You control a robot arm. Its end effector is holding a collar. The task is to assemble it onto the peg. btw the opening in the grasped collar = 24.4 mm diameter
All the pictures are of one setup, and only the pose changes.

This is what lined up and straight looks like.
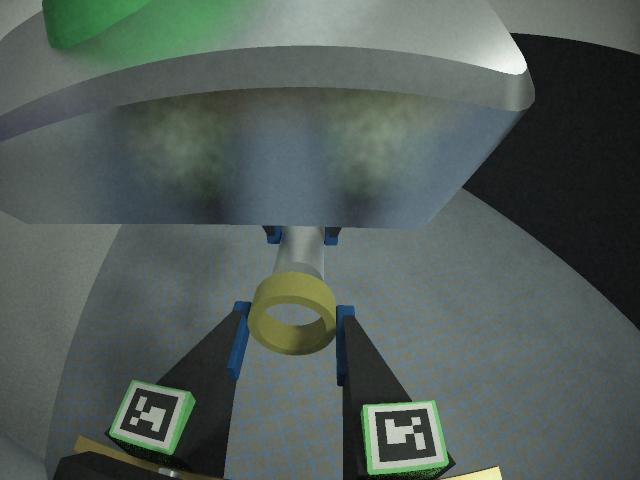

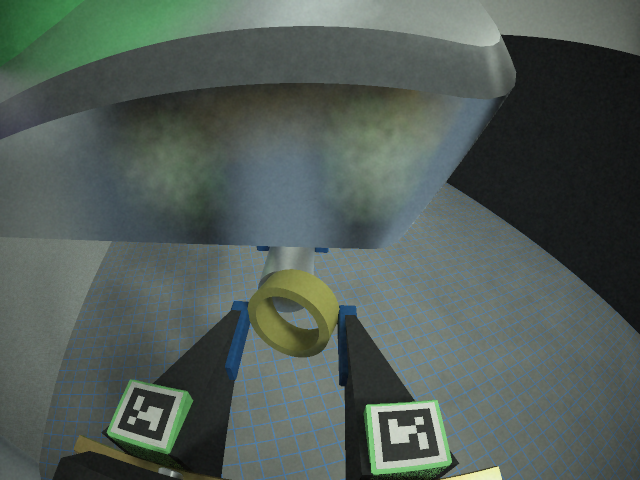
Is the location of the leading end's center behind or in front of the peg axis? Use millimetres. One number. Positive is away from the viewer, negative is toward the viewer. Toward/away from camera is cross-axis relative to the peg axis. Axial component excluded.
-1.4
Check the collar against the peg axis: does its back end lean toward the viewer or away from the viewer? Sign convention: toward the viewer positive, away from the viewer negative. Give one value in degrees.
2

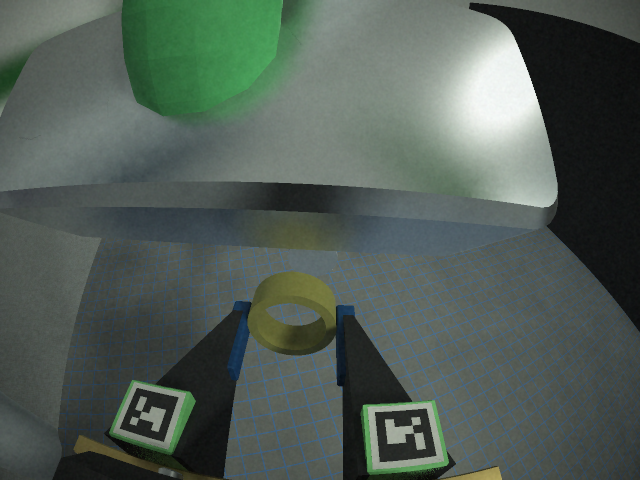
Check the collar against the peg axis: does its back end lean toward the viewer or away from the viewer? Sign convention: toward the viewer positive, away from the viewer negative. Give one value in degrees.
8

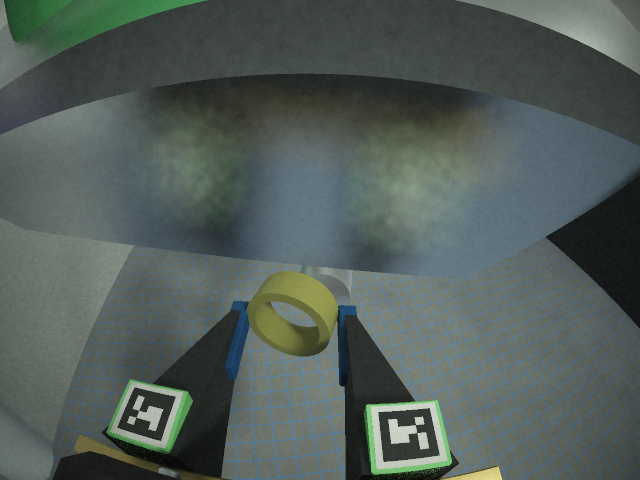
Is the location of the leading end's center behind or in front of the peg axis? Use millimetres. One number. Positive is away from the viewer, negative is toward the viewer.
1.8
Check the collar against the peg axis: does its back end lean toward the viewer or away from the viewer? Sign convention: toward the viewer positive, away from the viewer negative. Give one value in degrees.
-2

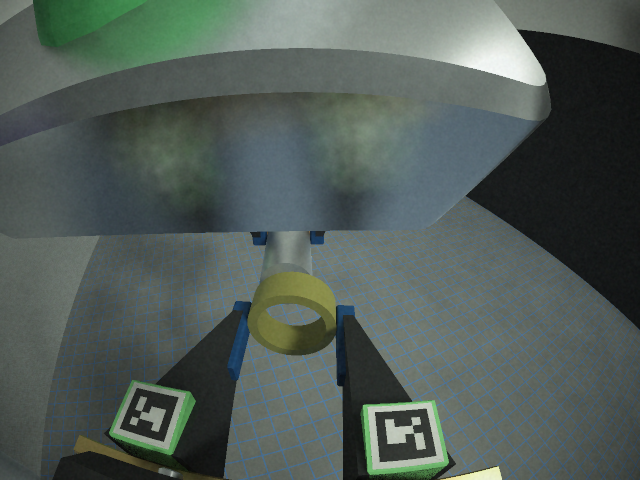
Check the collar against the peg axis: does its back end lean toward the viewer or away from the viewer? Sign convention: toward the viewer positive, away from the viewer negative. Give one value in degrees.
0

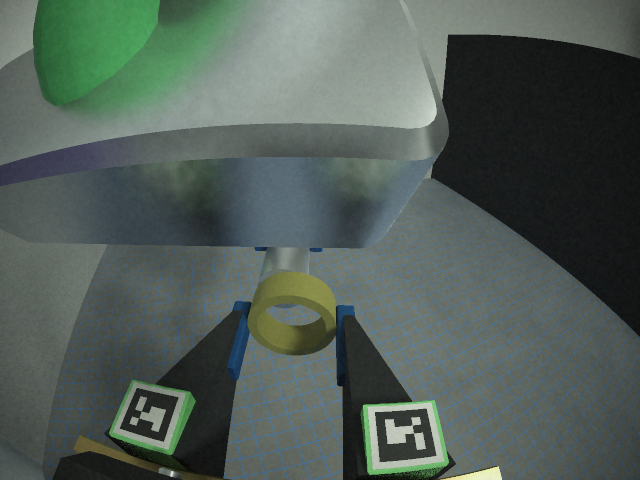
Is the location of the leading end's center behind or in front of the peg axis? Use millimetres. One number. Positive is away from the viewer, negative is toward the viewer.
-5.8
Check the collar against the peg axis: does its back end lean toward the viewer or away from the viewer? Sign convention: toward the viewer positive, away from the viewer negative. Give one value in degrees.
-1

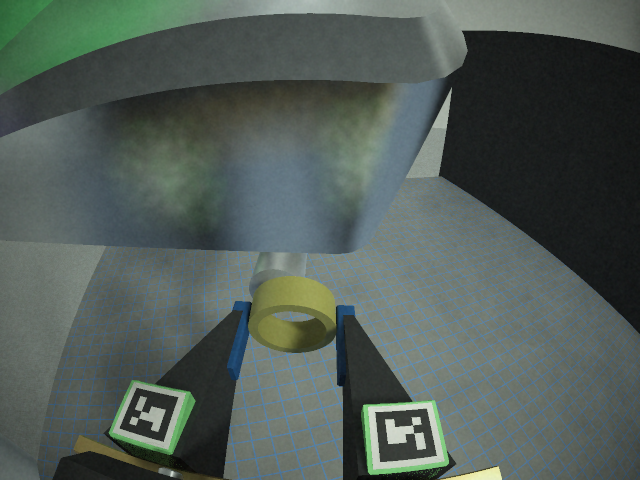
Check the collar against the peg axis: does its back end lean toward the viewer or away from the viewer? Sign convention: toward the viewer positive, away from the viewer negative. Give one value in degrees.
-9
